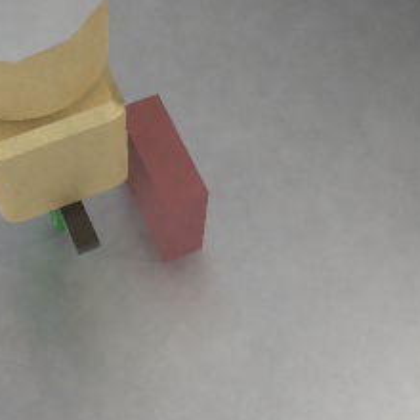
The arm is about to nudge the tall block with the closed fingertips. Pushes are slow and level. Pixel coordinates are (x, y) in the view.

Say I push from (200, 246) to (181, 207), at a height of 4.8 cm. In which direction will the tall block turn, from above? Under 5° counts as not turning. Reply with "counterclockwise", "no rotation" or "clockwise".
no rotation

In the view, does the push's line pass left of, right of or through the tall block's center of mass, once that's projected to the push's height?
Through it

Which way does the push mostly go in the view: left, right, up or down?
up
